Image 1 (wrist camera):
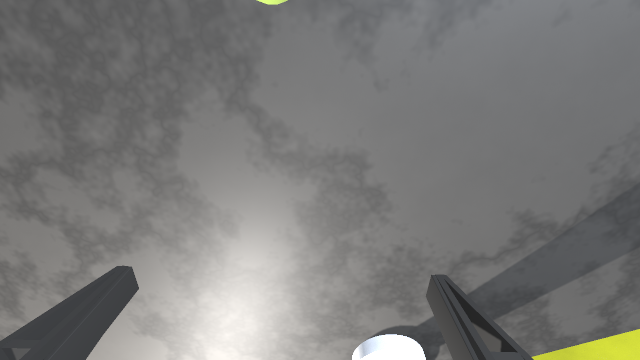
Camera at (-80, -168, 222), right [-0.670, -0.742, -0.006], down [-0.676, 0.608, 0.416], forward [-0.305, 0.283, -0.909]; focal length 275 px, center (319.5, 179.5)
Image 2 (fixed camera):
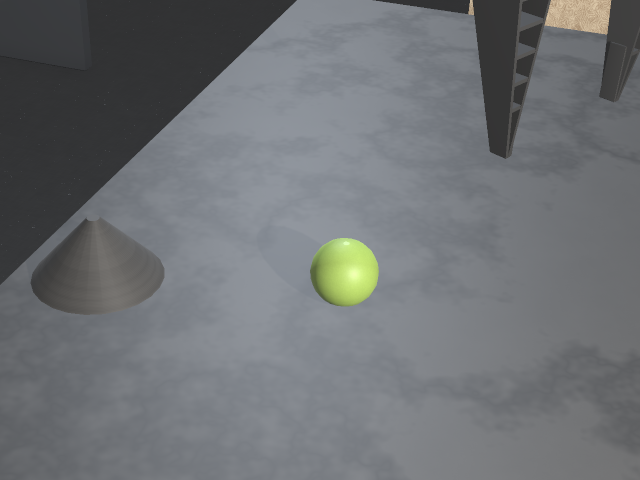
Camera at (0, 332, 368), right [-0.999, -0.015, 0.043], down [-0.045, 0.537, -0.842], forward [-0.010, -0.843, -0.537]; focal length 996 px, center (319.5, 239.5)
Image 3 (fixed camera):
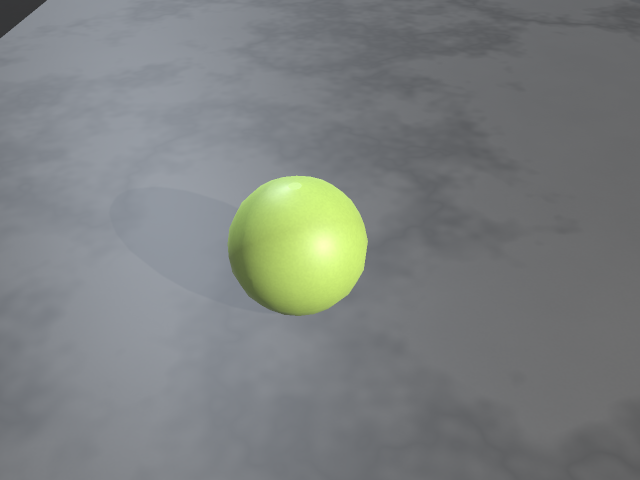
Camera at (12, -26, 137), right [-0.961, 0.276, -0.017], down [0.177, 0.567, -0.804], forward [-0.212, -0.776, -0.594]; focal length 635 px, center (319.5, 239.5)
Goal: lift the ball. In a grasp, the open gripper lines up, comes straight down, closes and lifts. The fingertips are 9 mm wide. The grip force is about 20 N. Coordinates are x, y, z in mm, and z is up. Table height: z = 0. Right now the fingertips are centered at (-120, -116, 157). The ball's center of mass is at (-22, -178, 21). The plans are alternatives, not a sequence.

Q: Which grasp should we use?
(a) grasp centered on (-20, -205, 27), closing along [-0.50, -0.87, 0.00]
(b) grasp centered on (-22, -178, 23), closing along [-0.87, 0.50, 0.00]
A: (b)

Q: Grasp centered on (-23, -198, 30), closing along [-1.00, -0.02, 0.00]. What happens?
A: It slips out as the fingers close.

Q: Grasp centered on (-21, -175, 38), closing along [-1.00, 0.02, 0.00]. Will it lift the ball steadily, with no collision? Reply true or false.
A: false
